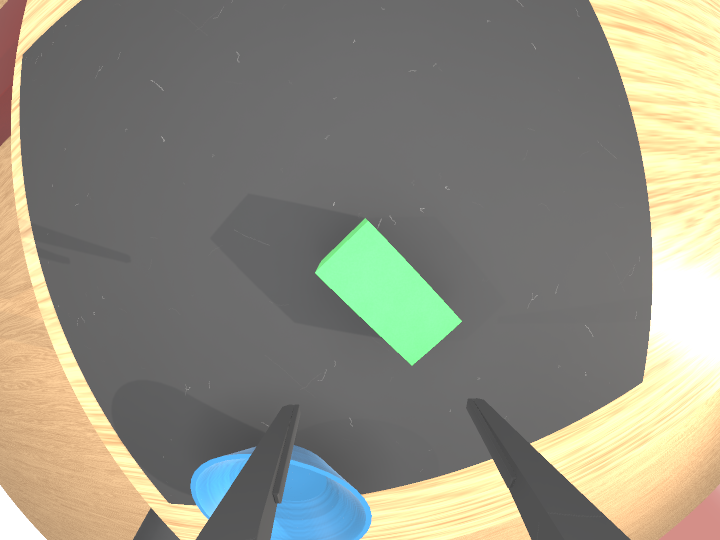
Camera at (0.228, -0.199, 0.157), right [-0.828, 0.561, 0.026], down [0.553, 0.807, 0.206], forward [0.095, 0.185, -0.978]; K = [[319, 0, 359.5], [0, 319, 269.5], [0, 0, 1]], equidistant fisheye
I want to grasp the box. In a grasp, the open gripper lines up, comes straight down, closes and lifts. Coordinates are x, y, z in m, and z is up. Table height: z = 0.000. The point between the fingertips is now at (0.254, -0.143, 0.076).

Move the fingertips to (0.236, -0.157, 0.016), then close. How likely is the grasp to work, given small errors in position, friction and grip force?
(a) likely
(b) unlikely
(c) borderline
a

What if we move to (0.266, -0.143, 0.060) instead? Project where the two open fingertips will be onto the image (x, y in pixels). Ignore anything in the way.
(280, 397) and (424, 396)
